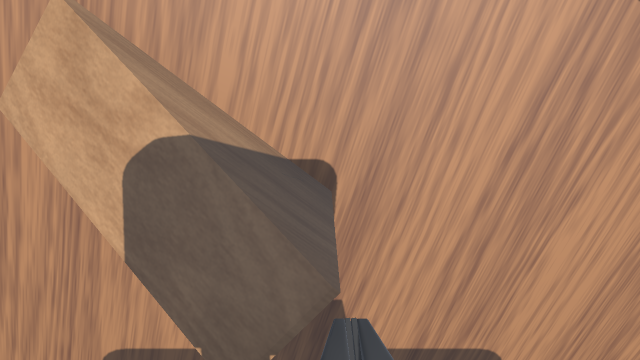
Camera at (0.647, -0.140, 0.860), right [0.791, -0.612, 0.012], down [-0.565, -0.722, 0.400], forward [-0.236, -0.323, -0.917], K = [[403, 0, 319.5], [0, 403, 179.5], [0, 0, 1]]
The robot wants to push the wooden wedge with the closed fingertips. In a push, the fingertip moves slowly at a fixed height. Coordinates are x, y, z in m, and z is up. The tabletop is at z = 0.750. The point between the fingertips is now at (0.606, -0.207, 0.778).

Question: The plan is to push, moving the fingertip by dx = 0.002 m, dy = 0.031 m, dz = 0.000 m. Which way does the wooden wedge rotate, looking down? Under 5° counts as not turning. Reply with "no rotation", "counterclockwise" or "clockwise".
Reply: counterclockwise

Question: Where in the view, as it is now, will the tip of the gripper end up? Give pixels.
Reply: (282, 243)

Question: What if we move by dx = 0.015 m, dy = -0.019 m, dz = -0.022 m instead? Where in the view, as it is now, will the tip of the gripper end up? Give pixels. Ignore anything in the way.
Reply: (418, 288)
